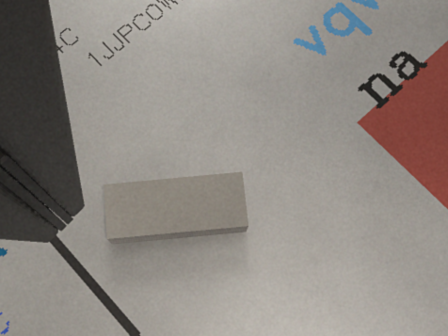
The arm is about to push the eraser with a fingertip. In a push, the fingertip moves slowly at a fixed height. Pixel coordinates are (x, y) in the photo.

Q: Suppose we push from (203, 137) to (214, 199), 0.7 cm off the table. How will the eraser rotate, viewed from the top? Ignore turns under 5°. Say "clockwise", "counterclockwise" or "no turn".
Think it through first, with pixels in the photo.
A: In the photo, it goes mostly down.
The center of mass is at (176, 208).
The push's line passes right of the center of mass.
Pushing down, right of the center of mass, turns it clockwise.
Answer: clockwise
